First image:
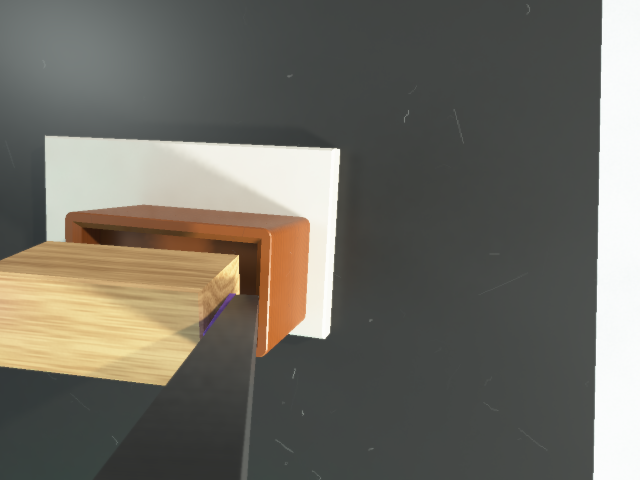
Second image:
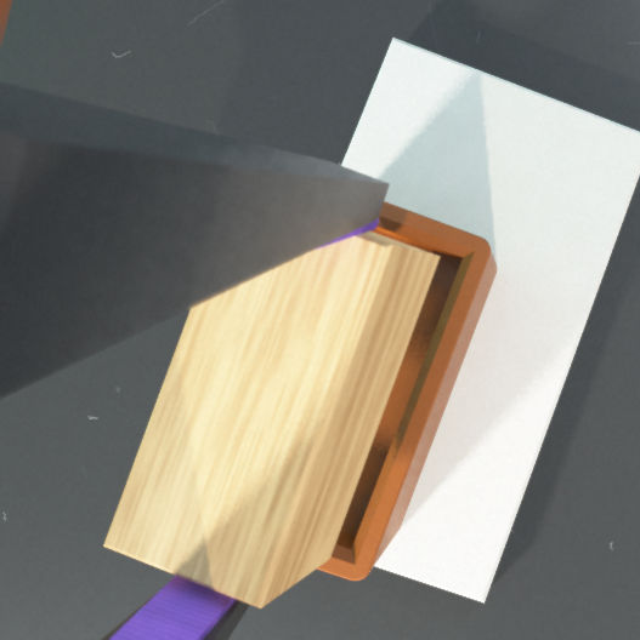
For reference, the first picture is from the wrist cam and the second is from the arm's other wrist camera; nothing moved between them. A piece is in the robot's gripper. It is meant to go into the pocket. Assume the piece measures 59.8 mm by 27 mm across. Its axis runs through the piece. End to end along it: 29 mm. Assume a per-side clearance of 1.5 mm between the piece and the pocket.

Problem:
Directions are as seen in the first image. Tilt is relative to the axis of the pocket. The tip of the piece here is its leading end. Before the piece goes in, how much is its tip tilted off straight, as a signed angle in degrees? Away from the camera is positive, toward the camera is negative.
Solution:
+2°
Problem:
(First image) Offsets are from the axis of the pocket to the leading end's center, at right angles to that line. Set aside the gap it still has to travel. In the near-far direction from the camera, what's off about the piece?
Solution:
It's too near the camera.
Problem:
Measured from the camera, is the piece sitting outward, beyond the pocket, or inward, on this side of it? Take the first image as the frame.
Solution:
Inward
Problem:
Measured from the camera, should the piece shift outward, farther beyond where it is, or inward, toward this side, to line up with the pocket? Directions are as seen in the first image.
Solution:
Outward
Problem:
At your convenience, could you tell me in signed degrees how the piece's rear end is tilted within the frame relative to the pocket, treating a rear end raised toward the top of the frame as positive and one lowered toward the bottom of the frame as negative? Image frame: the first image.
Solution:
-10°
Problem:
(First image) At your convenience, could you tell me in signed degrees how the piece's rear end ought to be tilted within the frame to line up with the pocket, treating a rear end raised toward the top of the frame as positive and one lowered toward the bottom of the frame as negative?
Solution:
+10°
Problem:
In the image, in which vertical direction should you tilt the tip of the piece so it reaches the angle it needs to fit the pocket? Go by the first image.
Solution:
Down
